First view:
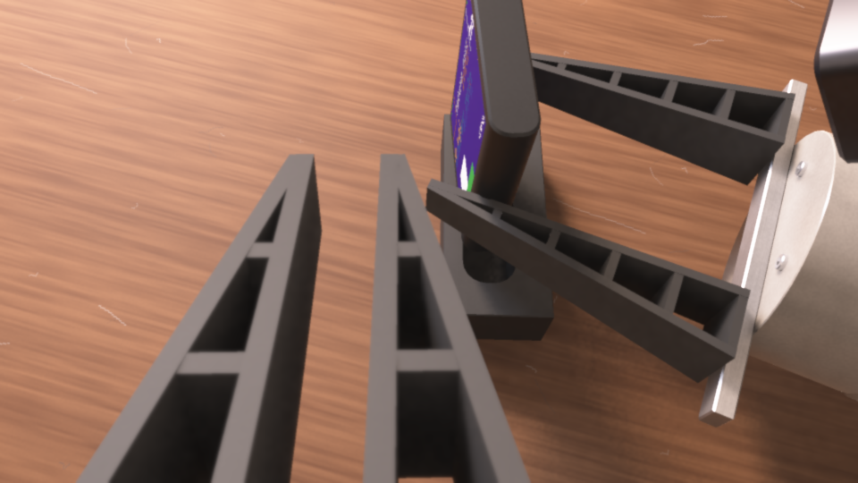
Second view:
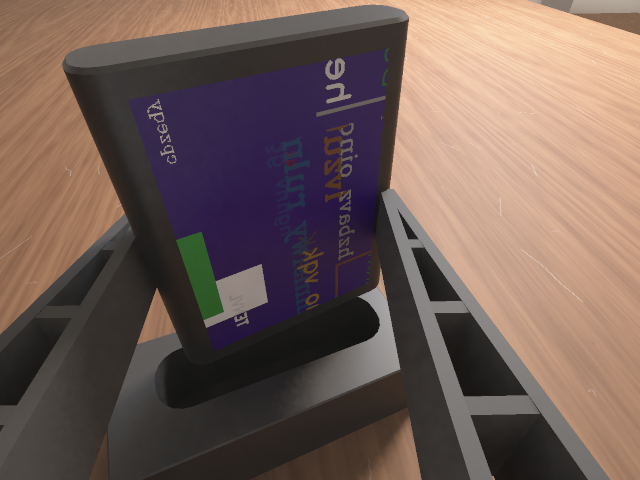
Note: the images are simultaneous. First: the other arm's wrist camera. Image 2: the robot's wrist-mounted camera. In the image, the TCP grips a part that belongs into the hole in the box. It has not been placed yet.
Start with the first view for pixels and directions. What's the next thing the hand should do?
Tilt the part's upper end 2° further from the camera, pivoting on its leading end. Twist it 5° clockwise, as seen from its upper end. Shift the part 7 mm to the right and 5 mm nearer to the camera. Then push it straight in.

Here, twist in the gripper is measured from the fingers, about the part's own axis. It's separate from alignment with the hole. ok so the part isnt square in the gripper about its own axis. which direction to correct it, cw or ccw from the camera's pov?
cw

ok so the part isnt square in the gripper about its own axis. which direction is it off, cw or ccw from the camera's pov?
ccw
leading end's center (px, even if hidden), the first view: (473, 176)
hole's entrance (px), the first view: (487, 200)
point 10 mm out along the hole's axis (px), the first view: (490, 187)
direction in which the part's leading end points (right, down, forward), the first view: [-0.05, 0.41, 0.91]
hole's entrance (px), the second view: (274, 344)
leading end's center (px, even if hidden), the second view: (288, 308)
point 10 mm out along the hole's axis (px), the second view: (272, 322)
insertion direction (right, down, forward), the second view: [-0.02, 0.77, 0.64]
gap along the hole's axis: 7 mm
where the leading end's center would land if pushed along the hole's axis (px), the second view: (288, 323)
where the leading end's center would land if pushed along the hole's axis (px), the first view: (471, 185)

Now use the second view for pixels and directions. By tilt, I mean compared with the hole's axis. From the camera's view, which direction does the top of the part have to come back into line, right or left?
Right

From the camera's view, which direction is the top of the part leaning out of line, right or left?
Left
